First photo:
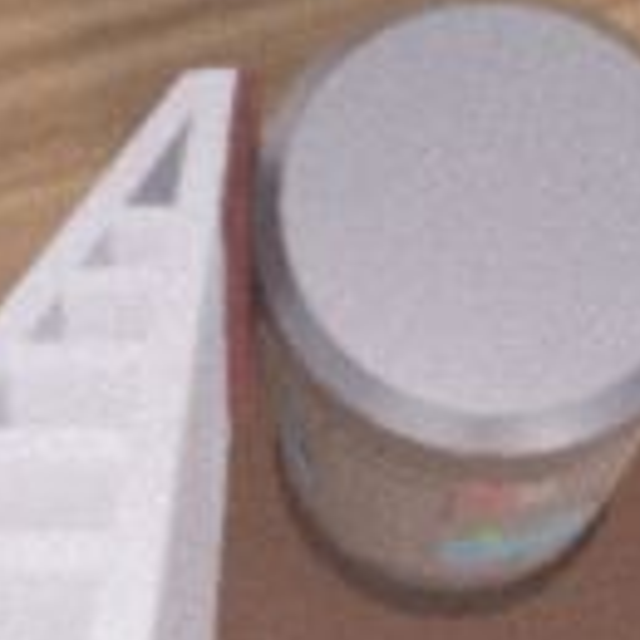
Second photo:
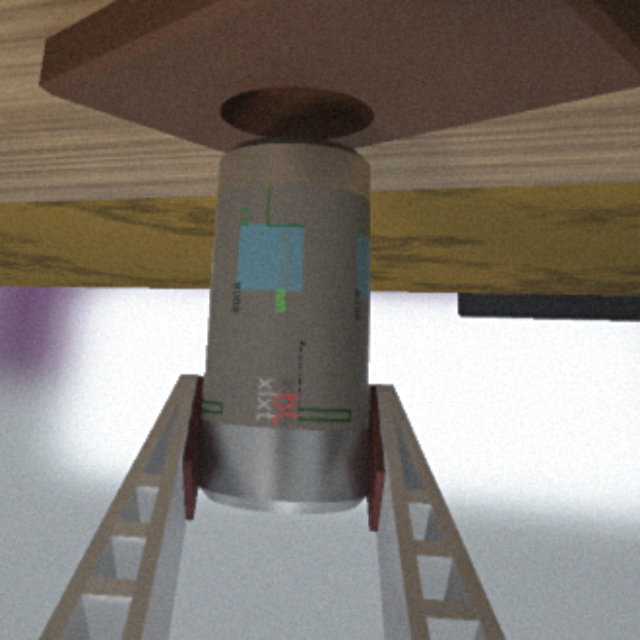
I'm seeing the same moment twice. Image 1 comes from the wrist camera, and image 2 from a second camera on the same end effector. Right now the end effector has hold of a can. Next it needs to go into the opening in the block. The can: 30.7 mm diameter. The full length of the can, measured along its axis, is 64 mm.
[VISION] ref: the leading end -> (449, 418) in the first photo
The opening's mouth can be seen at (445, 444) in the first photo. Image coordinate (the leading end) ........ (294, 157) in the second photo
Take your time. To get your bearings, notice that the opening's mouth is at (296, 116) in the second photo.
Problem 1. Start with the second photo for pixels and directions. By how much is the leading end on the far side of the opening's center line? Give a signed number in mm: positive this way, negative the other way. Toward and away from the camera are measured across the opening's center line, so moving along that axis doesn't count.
1
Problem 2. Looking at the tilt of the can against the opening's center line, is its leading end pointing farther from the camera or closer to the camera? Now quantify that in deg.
0°
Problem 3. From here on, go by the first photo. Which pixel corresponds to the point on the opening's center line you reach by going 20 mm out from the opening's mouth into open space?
(455, 395)
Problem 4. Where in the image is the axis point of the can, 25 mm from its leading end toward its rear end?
(463, 351)
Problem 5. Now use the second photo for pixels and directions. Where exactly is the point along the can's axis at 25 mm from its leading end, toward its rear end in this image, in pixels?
(290, 280)
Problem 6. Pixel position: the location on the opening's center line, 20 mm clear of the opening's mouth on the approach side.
(292, 210)
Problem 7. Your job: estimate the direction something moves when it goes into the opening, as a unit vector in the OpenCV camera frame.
[0.05, -0.95, 0.29]
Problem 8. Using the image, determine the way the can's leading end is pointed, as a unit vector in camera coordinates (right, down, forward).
[0.05, -0.95, 0.30]
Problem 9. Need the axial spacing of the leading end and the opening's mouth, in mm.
9
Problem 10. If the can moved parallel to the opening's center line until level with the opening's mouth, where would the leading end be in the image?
(296, 117)
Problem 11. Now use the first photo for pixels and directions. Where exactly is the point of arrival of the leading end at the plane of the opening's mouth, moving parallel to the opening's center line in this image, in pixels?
(445, 438)
